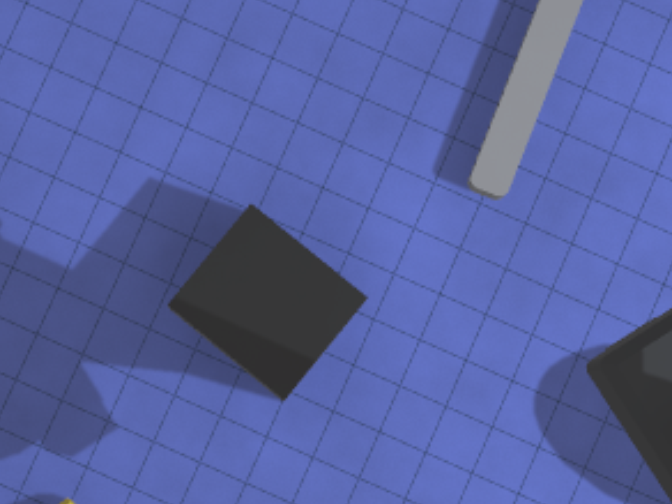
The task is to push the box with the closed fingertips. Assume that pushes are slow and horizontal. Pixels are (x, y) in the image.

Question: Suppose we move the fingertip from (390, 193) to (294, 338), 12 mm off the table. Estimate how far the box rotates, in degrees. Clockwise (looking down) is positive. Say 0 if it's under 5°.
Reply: 39
